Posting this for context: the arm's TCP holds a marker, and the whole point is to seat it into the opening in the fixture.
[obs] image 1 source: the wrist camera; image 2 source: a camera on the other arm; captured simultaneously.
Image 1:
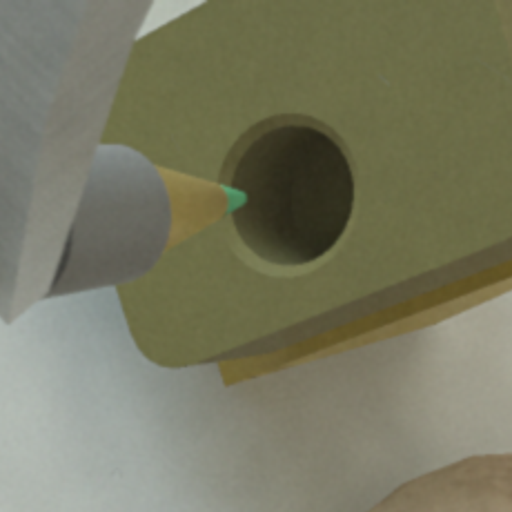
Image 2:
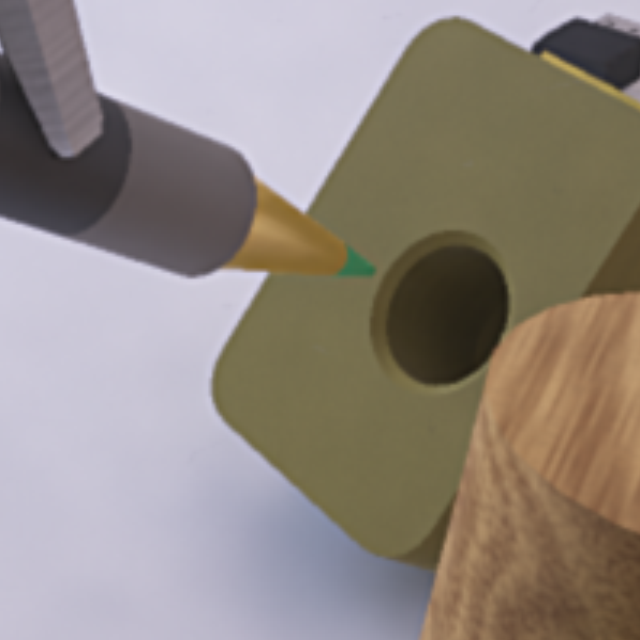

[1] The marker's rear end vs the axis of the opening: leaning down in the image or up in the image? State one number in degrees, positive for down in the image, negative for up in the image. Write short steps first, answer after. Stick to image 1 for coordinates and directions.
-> Leading end at (241, 198)
30 mm back along its center line: (121, 213)
If it were straight, that would be at (124, 195)
The difference has a component of 18.0 px down in the image
At about 8.92 px/mm, that's 18.0 / 8.92 = 2.0 mm
Its rear end leans asin(2.0 / 30) = 4° that way, so its leading end points up in the image
Answer: 4
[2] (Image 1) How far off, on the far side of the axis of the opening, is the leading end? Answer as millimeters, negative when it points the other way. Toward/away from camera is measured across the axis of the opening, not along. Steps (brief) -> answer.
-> Image 1: leading end at (241, 198), opening at (285, 196)
Image 2: leading end at (370, 271), opening at (439, 311)
Let g be the gap along the axis, d the offset away from image 1's camera, and s the offset downward in image 1
s ≈ 0.4 mm
In image 1 it looks 5.8 mm out along the axis: 0.42 g + 0.91 d = 5.8
In image 2 it looks 9.7 mm out along the axis: 0.62 g + 0.42 d - 0.66 s = 9.7
Solving: g = 17.1 mm, d = -1.5 mm
Answer: -1.5
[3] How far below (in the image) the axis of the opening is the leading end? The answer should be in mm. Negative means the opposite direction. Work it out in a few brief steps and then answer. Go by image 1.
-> Leading end at (241, 198), opening at (285, 196)
Gap along the axis ≈ 17.1 mm
Pushed straight in, it lands at (295, 199)
Its miss has a component of 2.9 px down in the image
Scale that way ≈ 7.4 px/mm
Offset = 2.9 / 7.4 = 0.4 mm
Answer: 0.4
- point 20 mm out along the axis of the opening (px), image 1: (220, 194)
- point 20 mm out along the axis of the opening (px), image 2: (345, 269)
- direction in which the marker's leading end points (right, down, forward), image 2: [0.69, 0.24, 0.69]
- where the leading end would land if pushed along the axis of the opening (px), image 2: (449, 307)
